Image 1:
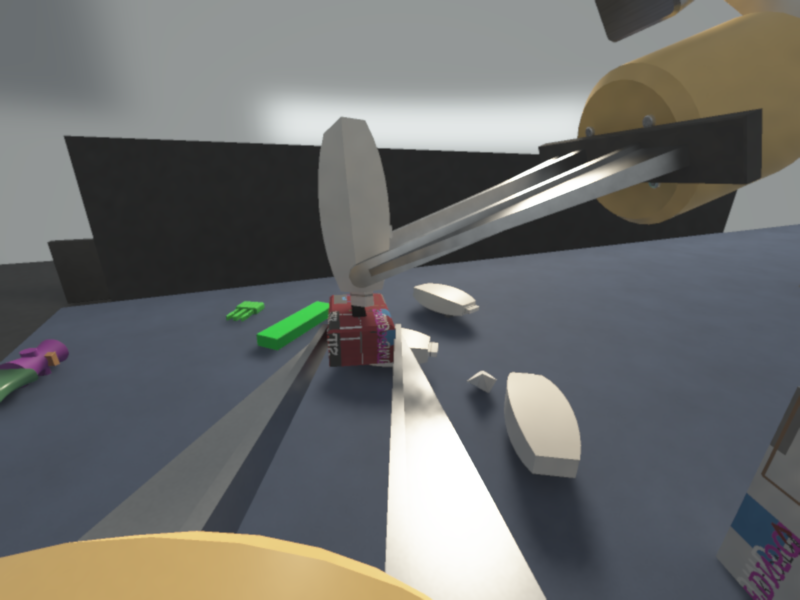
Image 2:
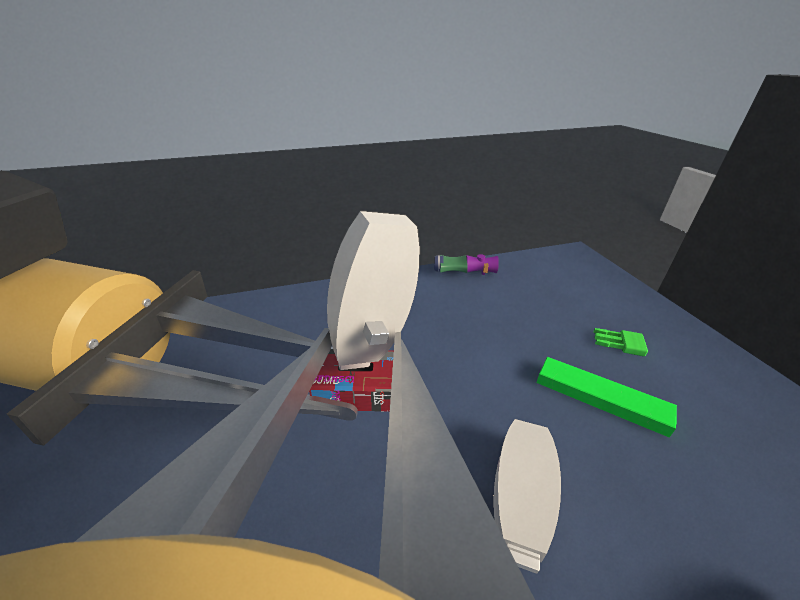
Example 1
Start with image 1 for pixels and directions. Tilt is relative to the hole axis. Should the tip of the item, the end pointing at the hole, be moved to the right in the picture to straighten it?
No
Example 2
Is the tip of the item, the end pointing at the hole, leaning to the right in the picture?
Yes
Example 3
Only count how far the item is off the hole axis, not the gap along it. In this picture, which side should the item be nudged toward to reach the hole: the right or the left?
It should be nudged toward the left.
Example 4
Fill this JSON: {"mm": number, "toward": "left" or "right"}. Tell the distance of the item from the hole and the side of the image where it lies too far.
{"mm": 1.7, "toward": "right"}
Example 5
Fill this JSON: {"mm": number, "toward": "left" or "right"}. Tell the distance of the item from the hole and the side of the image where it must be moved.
{"mm": 1.7, "toward": "left"}
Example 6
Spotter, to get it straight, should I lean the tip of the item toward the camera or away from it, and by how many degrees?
Away from the camera, 12.7°
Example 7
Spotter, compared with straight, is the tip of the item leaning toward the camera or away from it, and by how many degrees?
Toward the camera, 12.7°
